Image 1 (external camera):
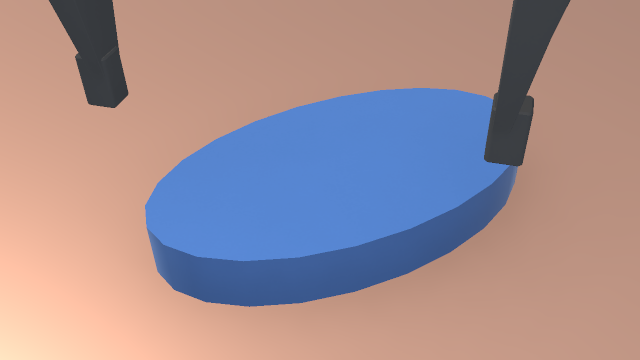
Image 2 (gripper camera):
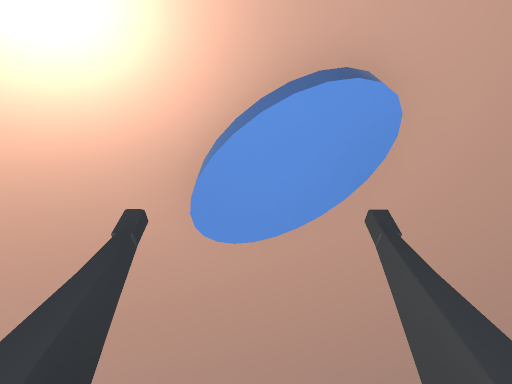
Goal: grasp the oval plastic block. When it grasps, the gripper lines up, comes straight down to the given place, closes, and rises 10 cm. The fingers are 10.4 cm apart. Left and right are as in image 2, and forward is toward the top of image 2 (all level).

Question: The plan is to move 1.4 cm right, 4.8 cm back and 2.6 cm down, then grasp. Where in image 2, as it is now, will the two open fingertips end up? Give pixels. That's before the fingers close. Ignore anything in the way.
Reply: (199, 242) and (356, 242)

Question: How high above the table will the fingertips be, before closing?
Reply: 0.8 cm

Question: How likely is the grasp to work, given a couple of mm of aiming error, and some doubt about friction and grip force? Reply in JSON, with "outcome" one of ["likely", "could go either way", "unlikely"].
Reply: {"outcome": "unlikely"}
